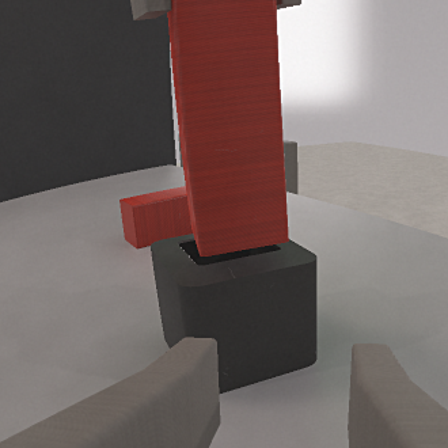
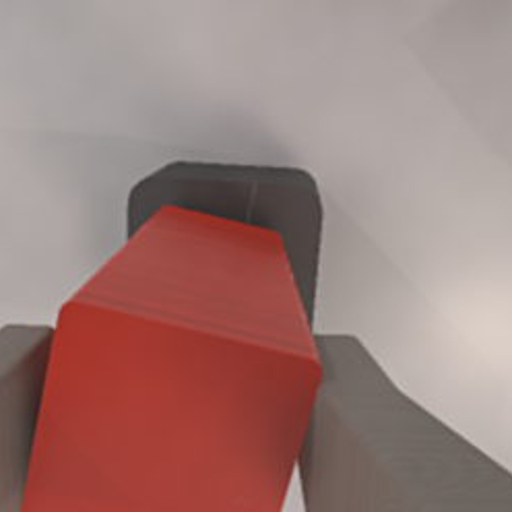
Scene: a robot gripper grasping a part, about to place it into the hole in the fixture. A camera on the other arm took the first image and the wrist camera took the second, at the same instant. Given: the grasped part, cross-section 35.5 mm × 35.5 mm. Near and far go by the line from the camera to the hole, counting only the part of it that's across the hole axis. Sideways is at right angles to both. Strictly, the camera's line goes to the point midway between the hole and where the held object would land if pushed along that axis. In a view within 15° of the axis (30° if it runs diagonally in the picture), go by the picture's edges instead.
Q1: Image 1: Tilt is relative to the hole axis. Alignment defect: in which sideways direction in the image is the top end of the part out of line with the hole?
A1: Left
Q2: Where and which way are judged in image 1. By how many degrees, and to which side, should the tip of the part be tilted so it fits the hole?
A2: 2° to the left
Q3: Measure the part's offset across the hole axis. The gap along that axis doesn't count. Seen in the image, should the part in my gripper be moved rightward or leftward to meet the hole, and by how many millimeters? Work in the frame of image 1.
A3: Leftward, 5 mm
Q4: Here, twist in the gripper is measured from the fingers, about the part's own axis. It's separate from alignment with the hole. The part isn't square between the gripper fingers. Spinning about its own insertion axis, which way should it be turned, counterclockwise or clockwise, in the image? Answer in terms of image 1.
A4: counterclockwise
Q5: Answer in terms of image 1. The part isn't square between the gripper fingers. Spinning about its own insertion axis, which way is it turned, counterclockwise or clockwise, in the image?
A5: clockwise
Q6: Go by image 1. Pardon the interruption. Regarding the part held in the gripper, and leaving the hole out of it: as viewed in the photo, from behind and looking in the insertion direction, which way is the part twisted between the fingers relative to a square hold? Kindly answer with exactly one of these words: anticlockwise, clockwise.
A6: clockwise
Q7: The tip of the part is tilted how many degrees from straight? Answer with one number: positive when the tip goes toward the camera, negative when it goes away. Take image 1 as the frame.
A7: -4°
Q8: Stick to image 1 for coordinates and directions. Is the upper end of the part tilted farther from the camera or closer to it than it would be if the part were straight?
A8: closer
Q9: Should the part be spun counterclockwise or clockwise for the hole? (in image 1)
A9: Counterclockwise
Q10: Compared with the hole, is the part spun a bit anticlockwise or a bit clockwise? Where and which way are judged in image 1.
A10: clockwise
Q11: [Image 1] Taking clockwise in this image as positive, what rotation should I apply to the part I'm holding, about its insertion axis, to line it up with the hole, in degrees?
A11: -11°
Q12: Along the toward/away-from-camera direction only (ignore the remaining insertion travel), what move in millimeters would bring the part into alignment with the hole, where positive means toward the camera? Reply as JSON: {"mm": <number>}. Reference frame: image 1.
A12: {"mm": -10}
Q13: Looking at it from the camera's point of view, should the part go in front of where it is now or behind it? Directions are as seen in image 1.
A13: behind
